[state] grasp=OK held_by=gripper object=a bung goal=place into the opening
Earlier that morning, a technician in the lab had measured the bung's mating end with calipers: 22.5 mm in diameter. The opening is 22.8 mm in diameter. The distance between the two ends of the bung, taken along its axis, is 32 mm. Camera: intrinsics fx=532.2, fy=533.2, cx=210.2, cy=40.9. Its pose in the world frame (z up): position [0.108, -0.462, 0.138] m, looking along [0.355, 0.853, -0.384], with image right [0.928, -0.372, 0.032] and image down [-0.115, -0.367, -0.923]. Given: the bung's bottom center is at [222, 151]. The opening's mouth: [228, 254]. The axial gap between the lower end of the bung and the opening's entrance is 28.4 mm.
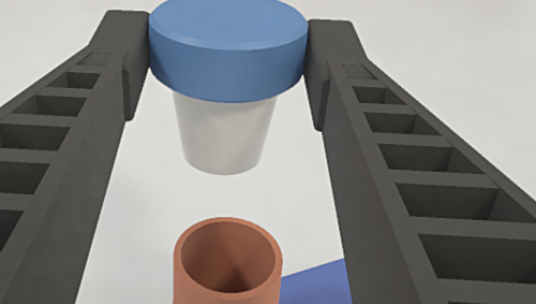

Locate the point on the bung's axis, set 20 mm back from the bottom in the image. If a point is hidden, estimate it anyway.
[225, 69]
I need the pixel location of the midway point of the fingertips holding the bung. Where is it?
[227, 39]
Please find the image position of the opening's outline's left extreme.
[180, 251]
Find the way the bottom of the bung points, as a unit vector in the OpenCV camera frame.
[-0.03, 0.92, 0.38]
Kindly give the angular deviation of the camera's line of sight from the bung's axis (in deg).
56 degrees
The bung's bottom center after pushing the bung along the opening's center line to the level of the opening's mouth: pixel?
[217, 250]
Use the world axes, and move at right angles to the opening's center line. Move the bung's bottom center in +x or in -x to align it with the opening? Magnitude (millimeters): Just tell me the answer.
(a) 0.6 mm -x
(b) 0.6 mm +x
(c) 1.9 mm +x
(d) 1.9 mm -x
c
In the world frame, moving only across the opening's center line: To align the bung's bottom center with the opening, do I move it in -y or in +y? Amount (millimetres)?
-y, 2.0 mm
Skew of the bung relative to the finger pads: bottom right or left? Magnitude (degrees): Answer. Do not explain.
0 degrees
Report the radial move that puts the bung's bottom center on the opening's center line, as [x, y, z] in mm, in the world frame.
[1.9, -2.0, 0.0]
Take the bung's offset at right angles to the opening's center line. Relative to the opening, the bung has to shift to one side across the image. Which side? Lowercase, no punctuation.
right
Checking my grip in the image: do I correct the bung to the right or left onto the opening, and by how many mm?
Right, 2.6 mm
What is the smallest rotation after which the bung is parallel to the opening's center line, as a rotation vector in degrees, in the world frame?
[0, 0, 0]
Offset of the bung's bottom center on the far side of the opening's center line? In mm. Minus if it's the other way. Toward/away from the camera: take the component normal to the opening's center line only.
1.0
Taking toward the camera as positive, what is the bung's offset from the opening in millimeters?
-1.0 mm
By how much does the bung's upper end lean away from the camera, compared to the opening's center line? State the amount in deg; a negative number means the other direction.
0
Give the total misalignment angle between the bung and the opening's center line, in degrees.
0 degrees
